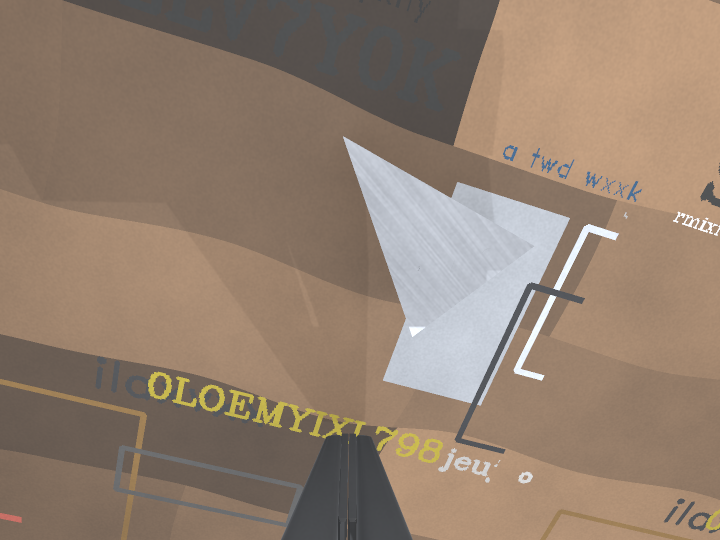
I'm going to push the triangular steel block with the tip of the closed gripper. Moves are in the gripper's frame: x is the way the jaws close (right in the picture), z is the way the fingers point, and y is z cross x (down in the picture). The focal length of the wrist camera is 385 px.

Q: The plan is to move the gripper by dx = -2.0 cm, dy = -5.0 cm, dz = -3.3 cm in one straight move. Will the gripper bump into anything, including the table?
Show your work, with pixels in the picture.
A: Path of the gripper's tip: [348, 444] to [228, 345]
Height above the table: 0.7 cm to 4.0 cm
Nothing is in the way.
Answer: No
